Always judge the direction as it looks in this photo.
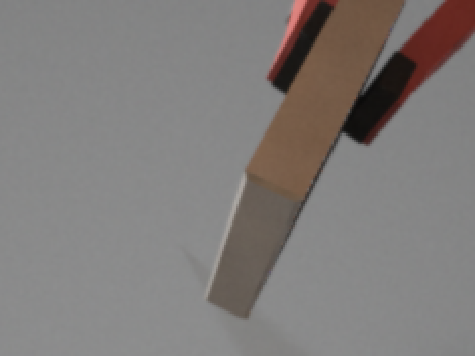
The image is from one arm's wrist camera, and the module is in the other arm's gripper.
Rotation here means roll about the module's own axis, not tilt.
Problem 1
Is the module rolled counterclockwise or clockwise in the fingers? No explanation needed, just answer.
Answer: counterclockwise
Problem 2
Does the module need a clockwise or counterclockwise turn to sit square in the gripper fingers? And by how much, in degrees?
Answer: 9° clockwise
